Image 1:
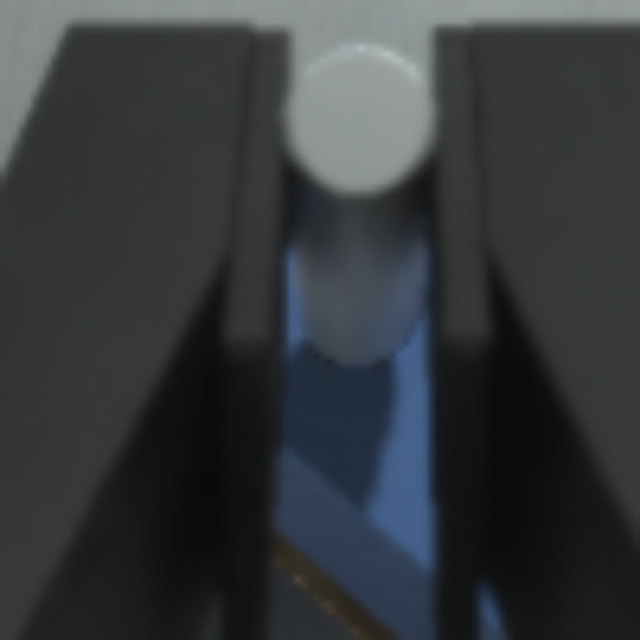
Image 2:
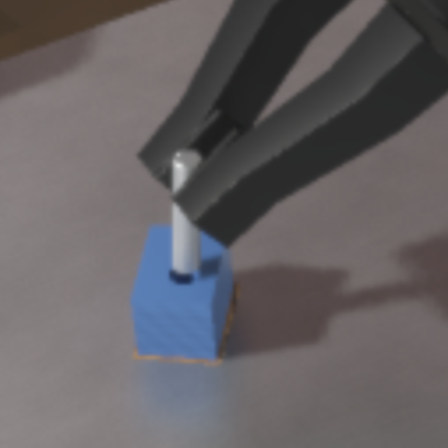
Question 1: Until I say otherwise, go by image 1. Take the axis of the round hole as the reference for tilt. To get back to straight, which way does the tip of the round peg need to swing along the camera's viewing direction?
Toward the camera
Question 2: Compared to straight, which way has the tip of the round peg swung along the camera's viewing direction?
Away from the camera
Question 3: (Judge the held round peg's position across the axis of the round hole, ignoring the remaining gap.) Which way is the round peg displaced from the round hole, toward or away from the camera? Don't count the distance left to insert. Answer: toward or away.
toward
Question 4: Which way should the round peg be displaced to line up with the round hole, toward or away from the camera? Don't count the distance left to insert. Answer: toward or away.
away
